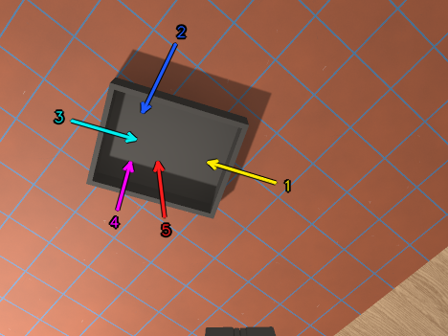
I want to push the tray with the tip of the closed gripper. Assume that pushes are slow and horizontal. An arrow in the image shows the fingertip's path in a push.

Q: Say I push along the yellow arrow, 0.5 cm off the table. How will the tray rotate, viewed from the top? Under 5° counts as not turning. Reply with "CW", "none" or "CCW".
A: none

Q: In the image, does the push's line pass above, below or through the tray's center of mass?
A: Through it

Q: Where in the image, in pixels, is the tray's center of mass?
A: (166, 148)

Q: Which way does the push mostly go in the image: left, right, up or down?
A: left

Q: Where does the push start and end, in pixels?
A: From (275, 182) to (208, 162)
